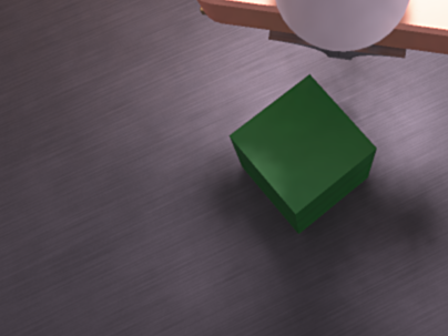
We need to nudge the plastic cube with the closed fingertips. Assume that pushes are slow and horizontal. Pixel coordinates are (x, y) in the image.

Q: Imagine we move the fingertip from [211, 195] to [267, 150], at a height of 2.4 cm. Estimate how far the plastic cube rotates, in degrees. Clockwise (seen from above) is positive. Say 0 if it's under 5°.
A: 15
